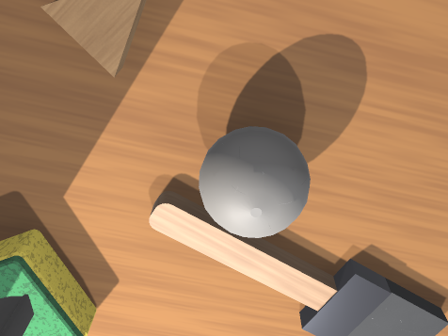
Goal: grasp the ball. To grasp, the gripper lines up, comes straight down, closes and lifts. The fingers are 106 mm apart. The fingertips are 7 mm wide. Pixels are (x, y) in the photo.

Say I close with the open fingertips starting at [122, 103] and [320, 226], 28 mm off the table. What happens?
It's held firmly, and lifts cleanly.
